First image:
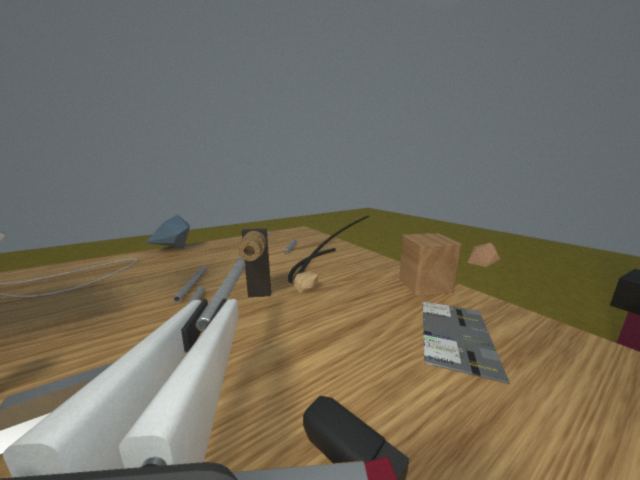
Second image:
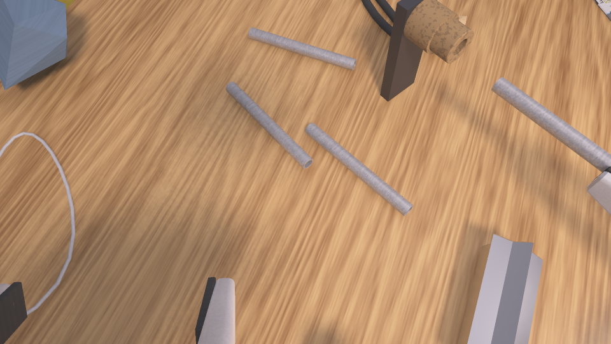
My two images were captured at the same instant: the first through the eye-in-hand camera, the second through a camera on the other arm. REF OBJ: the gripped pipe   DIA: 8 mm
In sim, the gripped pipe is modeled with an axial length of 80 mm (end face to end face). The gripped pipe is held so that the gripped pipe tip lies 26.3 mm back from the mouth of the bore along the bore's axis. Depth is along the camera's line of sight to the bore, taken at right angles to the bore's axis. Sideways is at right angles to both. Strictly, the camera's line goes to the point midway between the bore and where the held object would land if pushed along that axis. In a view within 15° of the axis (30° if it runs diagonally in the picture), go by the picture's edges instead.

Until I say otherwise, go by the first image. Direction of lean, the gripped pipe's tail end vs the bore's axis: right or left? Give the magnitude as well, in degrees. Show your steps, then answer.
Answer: Leading end at [240, 265]
50 mm back along its center line: [221, 295]
If it were straight, that would be at [221, 295]
The difference has a component of 0.0 px right
At about 1.67 px/mm, that's 0.0 / 1.67 = 0.0 mm
Its tail end leans asin(0.0 / 50) = 0° that way
So: 0 degrees
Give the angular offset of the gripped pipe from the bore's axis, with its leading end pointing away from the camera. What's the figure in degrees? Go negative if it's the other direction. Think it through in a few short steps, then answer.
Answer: If it were straight, the gripped pipe would be seen about 25° from end-on
It's seen about 25° from end-on
Its tail end leans 25 - 25 = 0°
So: 0
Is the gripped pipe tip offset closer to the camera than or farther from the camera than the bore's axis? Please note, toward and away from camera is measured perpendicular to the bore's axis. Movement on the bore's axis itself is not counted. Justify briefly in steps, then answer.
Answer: The first image: leading end at [240, 265], bore at [249, 251]
The second image: leading end at [497, 83], bore at [460, 47]
Let g be the gap along the axis, d the offset away from the first image's camera, and s the offset to the right in the first image
s ≈ -0.2 mm
In the first image it looks 13.2 mm out along the axis: 0.37 g + 0.93 d = 13.2
In the second image it looks 25.1 mm out along the axis: 0.95 g + 0.07 d + 0.31 s = 25.1
Solving: g = 26.2 mm, d = 3.8 mm
So: Farther
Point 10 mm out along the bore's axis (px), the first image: [247, 254]
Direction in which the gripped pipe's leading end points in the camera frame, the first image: [-0.08, -0.27, 0.96]
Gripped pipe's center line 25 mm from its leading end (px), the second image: [539, 114]
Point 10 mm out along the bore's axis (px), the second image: [475, 58]
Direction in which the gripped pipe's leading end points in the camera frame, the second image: [-0.64, -0.67, 0.39]
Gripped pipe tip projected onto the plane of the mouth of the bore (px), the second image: [456, 53]
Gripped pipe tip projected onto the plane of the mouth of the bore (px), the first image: [247, 254]
